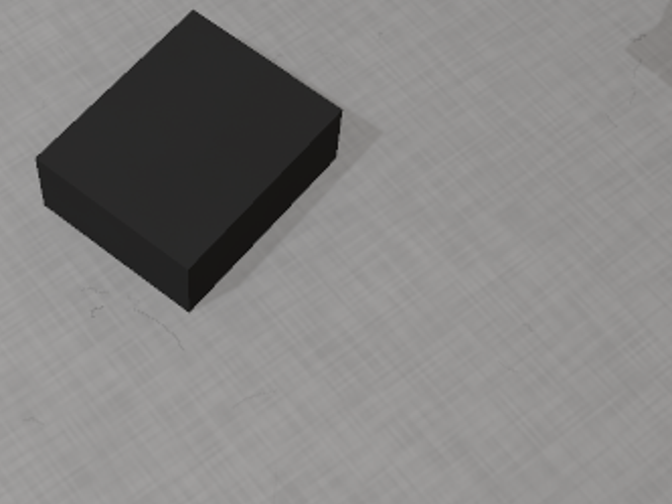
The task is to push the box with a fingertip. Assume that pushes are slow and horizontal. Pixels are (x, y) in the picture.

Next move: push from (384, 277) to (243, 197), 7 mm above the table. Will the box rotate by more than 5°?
No.
